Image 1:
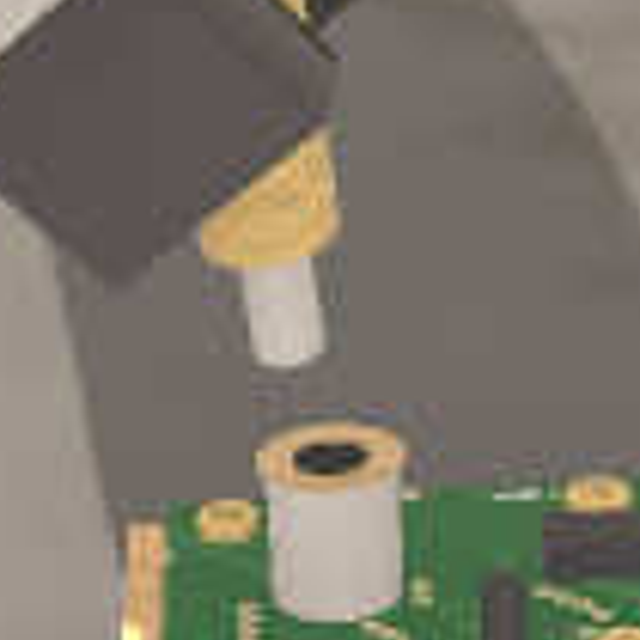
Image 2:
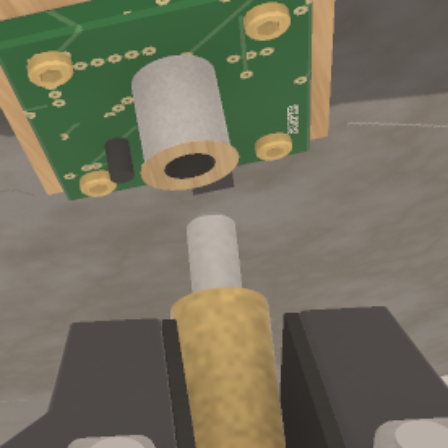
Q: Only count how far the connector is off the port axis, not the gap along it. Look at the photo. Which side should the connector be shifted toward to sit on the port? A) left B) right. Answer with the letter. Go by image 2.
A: A
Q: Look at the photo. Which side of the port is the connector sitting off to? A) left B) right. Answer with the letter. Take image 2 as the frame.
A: B
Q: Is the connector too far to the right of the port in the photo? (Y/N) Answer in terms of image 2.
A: Y
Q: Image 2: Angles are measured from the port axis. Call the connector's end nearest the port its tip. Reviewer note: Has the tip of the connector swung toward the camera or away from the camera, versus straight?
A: The tip has swung 5° away from the camera.
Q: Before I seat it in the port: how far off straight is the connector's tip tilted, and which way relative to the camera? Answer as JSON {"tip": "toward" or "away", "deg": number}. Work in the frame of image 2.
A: {"tip": "away", "deg": 5}
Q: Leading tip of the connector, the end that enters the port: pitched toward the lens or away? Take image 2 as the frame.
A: Away
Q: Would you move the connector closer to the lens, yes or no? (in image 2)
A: No
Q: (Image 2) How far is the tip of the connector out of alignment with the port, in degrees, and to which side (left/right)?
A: 5 degrees, right
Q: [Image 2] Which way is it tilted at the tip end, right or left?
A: right
